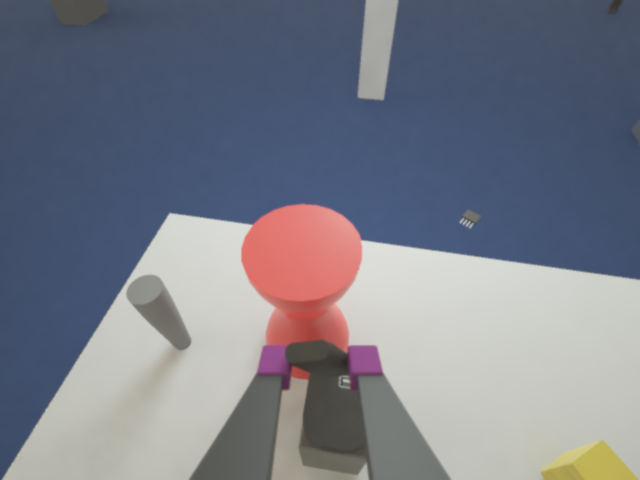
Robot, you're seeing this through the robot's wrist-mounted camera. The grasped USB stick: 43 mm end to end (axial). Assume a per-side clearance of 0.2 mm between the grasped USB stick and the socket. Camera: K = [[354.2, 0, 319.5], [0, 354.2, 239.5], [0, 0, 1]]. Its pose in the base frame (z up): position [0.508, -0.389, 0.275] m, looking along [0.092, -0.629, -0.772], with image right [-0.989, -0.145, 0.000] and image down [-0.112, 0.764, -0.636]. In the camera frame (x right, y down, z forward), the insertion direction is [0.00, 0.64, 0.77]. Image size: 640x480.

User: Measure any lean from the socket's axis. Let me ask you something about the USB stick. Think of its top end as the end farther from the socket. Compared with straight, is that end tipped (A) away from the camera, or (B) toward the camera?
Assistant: B
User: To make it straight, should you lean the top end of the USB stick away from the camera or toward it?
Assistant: away
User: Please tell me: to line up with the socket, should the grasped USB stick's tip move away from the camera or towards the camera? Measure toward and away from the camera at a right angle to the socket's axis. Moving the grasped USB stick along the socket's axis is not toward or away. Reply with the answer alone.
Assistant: Away
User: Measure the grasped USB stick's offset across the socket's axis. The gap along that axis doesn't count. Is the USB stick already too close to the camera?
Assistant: Yes
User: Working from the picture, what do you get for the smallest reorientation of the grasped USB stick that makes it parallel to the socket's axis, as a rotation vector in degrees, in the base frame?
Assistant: [13, -17, 0]
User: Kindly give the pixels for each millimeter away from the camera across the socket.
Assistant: 1.9
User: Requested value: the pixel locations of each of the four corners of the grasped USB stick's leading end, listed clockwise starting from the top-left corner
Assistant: x=328, y=366, x=355, y=363, x=356, y=375, x=328, y=377
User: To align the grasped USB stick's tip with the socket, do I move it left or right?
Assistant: Right
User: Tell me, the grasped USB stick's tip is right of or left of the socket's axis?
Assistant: Left
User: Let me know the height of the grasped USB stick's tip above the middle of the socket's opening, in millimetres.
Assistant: 45 mm
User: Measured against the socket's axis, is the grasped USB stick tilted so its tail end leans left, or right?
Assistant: Left
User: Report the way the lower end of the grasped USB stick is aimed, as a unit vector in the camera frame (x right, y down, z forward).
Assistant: [0.32, 0.46, 0.83]
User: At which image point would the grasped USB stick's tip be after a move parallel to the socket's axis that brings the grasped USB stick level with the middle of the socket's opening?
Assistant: x=337, y=400
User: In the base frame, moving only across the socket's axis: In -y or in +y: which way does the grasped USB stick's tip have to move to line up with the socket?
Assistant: -y
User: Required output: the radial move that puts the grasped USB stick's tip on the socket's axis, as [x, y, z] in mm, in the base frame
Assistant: [-6.5, -10.1, 0.0]
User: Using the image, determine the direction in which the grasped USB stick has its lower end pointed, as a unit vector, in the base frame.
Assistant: [-0.29, -0.22, -0.93]
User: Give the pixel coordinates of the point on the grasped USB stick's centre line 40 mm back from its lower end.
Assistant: x=309, y=352
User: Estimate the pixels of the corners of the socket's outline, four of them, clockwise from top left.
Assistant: x=341, y=376, x=363, y=380, x=363, y=389, x=340, y=385
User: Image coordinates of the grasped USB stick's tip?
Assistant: x=341, y=370
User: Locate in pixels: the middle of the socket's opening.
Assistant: x=351, y=382
